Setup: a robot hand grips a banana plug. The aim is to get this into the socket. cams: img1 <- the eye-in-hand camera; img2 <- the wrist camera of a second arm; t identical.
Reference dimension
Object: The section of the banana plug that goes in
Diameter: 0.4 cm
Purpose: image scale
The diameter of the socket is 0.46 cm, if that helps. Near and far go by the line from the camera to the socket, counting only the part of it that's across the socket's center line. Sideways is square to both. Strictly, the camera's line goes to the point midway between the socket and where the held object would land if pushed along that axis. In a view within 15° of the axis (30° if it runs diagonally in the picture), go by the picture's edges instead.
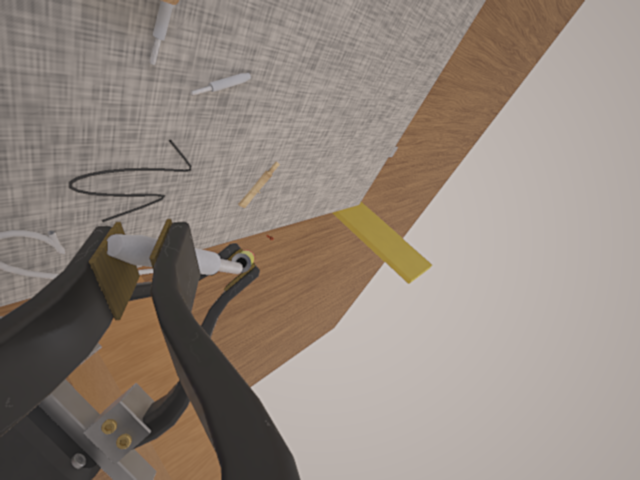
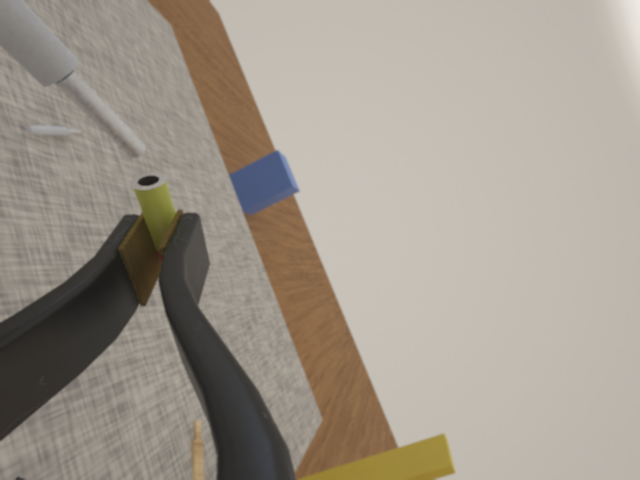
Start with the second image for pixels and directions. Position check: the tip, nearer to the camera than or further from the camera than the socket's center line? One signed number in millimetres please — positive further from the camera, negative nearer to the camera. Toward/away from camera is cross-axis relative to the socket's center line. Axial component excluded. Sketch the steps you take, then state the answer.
Tip at (140, 153), socket at (148, 180)
Gap along the axis ≈ 7.3 mm
Pushed straight in, it lands at (150, 183)
Its miss has a component of 3.2 px nearer to the camera
Scale that way ≈ 2.24 px/mm
Offset = 3.2 / 2.24 = 1.4 mm
Answer: -1.4

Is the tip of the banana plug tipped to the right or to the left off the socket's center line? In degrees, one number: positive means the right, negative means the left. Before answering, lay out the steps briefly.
Tip at (140, 153)
20 mm back along its center line: (50, 62)
If it were straight, that would be at (103, 45)
The difference has a component of 57.8 px to the left
At about 6.8 px/mm, that's 57.8 / 6.8 = 8.5 mm
Its back end leans asin(8.5 / 20) = 25° that way, so its tip points to the right
Answer: +25
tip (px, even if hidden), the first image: (238, 268)
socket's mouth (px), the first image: (241, 262)
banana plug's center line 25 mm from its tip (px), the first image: (197, 260)
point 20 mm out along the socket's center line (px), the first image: (235, 268)
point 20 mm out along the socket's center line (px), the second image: (116, 87)
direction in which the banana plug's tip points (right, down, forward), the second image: [0.36, 0.57, 0.74]
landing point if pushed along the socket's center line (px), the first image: (240, 266)
